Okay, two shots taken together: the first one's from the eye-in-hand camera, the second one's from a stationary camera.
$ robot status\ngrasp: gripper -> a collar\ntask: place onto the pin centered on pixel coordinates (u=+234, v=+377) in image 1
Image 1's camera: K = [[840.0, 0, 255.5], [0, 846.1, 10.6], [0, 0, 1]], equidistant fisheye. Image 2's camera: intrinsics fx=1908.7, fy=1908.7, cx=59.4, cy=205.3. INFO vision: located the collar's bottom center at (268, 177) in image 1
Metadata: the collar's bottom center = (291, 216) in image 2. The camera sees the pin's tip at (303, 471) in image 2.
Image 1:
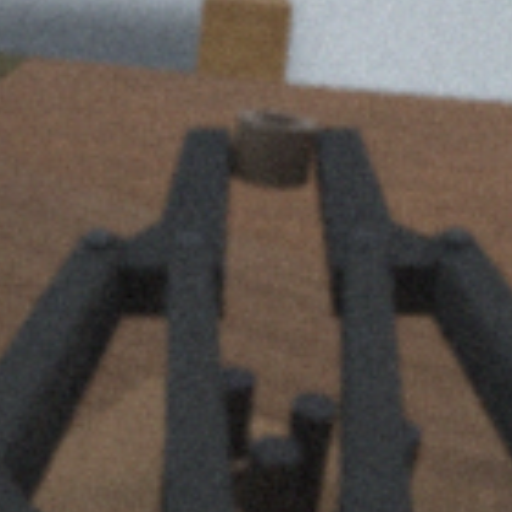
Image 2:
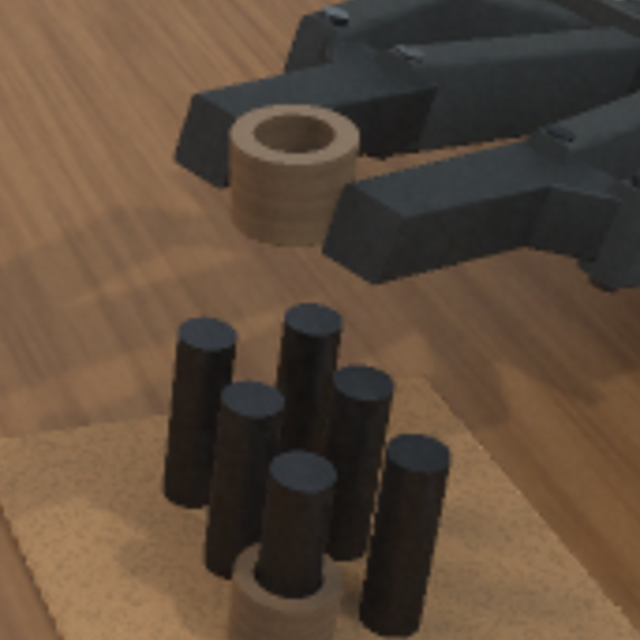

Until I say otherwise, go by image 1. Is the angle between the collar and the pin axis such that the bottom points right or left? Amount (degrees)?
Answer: 2° left
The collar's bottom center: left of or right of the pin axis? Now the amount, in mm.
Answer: 3 mm right
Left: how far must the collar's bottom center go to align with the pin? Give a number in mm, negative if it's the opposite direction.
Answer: 3
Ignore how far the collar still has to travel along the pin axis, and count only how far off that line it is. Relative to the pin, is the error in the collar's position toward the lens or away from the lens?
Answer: Away from the lens
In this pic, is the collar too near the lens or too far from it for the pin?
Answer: Too far
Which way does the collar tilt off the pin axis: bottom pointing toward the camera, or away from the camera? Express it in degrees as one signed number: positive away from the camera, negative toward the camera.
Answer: -4
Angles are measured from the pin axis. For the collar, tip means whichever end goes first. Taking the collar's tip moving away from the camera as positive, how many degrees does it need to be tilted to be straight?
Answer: 4°
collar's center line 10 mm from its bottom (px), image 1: (276, 131)
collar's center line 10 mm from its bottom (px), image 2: (293, 152)
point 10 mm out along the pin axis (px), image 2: (311, 416)
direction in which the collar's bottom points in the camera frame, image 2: [0.03, 0.86, 0.50]
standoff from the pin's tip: 45 mm
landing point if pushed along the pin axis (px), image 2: (257, 481)
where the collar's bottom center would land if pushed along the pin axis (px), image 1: (248, 361)
